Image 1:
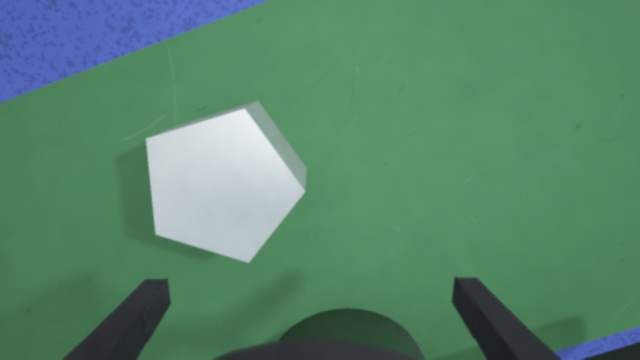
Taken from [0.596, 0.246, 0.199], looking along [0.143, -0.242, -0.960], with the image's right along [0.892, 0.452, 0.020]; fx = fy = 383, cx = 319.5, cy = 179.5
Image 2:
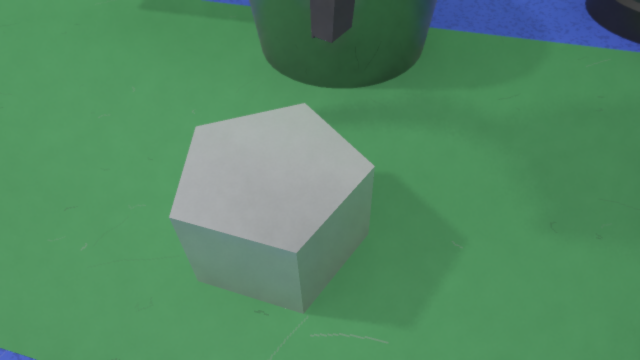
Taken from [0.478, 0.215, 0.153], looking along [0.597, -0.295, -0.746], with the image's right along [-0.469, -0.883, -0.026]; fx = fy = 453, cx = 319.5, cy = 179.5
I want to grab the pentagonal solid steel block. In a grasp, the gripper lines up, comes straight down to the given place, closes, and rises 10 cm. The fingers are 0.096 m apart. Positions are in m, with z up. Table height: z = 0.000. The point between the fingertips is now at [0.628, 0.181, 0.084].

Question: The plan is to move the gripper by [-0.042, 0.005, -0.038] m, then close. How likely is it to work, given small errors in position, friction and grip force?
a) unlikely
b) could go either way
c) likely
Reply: a

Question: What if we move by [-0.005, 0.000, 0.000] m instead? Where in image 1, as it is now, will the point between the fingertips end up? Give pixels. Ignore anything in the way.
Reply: [298, 283]

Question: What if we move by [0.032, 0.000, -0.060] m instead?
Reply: [369, 247]

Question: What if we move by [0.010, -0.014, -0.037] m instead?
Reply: [318, 277]

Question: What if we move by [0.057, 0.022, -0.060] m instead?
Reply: [434, 231]

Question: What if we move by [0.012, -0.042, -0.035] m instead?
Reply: [295, 329]

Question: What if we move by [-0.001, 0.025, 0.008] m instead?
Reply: [346, 236]

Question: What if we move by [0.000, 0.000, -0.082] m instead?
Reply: [312, 206]
